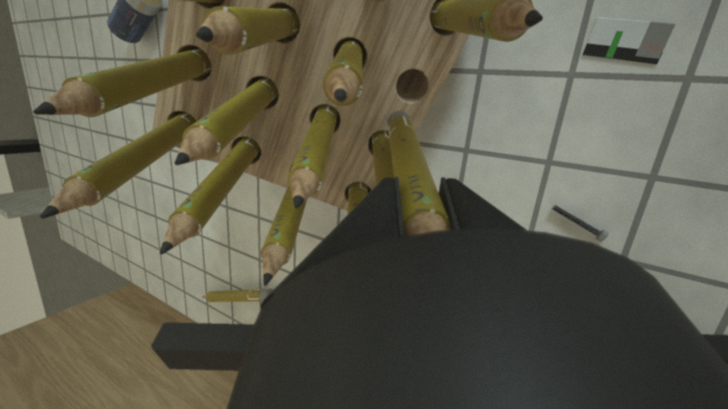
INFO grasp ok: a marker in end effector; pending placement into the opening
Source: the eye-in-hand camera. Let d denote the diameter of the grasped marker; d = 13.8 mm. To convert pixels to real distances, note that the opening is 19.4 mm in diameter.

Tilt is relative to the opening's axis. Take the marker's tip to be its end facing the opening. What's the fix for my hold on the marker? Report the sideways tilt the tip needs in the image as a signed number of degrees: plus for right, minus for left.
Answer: -2°

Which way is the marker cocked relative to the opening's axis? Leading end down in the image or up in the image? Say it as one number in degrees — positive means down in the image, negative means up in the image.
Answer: 2

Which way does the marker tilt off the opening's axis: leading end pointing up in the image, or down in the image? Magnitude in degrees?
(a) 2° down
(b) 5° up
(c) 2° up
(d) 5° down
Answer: a

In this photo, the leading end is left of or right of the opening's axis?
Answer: Left

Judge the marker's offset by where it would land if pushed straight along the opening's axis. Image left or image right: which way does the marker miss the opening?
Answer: Image left

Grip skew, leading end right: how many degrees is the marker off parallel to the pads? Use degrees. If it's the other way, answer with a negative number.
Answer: 0

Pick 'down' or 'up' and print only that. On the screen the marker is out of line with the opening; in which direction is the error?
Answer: down

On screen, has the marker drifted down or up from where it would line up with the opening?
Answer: Down
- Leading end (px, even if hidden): (398, 121)
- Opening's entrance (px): (412, 86)
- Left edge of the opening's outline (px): (396, 86)
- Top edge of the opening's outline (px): (413, 69)
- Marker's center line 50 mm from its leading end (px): (405, 149)
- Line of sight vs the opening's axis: 13°
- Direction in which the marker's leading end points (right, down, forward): [0.03, -0.48, 0.88]
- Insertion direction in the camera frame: [-0.01, -0.51, 0.86]

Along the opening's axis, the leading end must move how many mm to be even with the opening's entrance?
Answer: Unclear when looking along the axis: probably 9 to 31 mm. A look from the side would settle it.
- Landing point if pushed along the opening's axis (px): (397, 116)
